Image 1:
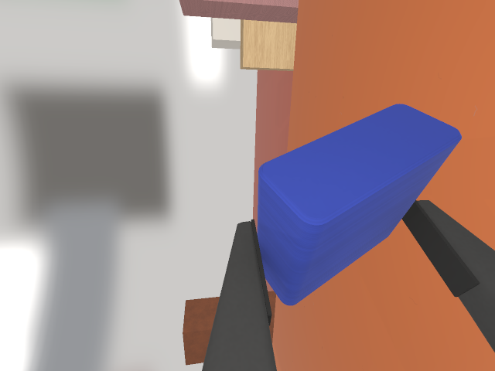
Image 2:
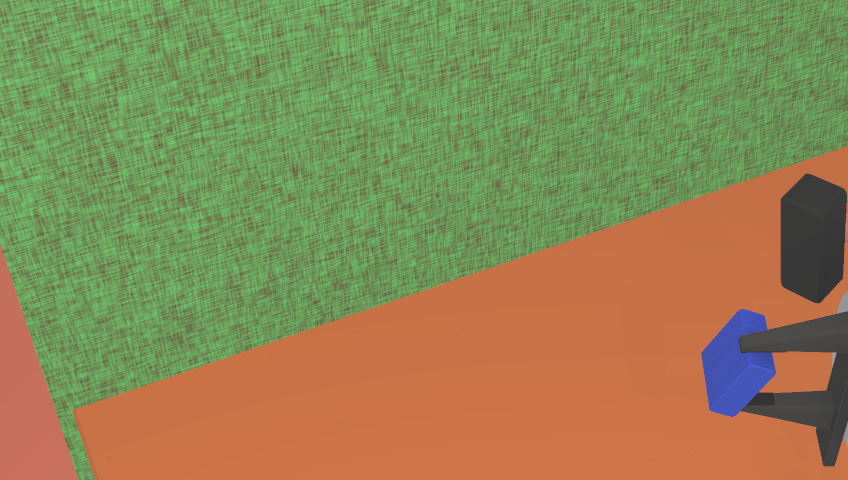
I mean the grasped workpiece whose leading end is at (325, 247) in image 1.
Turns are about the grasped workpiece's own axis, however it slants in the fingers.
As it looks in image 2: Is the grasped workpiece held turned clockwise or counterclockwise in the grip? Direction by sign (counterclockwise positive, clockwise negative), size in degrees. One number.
-25
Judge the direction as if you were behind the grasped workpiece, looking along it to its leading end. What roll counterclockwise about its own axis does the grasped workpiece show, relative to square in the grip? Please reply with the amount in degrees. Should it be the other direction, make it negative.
+25
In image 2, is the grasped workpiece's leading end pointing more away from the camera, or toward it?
toward
